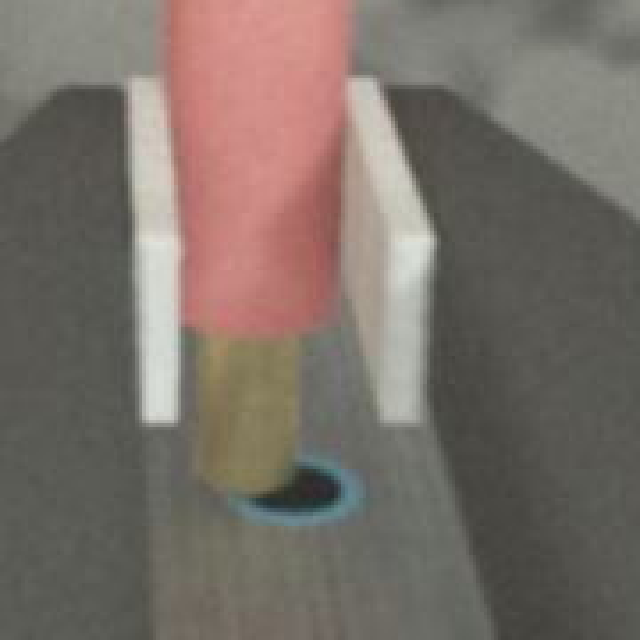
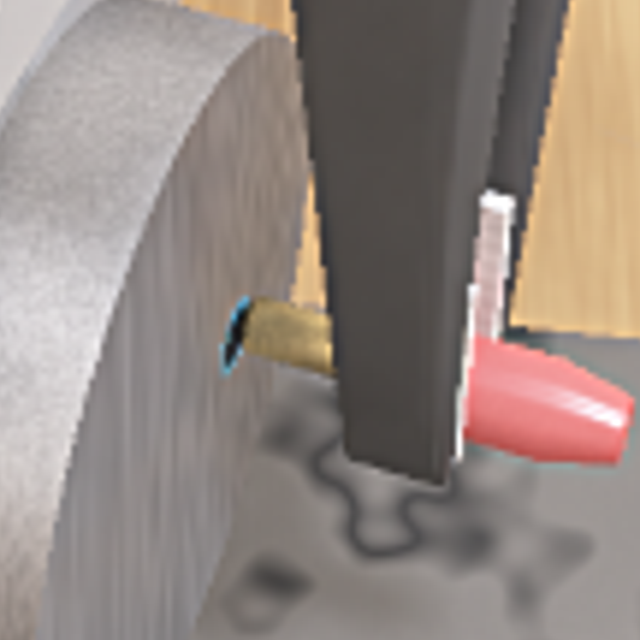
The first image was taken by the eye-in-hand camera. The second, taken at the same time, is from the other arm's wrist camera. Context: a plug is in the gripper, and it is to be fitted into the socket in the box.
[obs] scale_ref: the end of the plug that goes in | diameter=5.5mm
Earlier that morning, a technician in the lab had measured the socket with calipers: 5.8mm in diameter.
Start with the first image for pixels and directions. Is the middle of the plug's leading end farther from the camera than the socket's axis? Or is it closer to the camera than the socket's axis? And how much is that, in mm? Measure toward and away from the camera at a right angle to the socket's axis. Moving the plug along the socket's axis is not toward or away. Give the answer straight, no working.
0 mm
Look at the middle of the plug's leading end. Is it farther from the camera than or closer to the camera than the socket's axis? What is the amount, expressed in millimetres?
0 mm
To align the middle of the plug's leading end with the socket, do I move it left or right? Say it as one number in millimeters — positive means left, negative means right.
-3
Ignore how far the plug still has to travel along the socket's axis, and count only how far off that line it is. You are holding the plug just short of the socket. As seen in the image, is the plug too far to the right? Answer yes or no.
No
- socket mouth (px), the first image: [291, 488]
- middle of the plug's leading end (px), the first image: [245, 481]
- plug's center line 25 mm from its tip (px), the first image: [256, 51]
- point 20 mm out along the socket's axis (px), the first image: [302, 148]
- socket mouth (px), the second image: [235, 335]
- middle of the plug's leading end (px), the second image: [245, 321]
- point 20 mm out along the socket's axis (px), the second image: [443, 397]
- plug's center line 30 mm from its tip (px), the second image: [559, 413]
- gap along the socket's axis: 0 mm
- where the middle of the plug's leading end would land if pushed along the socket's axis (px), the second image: [244, 321]
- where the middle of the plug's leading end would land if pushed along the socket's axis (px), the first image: [245, 484]
